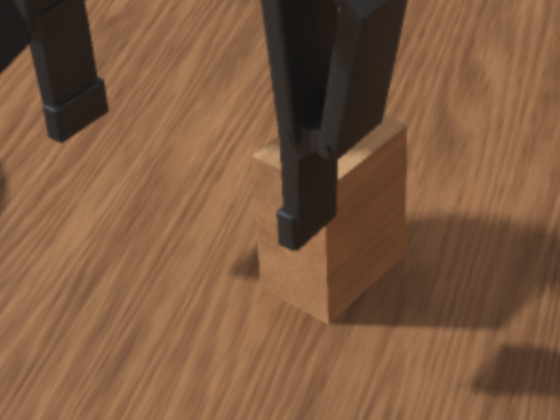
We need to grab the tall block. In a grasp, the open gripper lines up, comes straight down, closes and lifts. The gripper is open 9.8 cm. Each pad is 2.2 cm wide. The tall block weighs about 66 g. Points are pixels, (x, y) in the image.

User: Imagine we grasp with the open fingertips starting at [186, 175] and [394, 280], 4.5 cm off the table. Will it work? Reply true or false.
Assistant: true
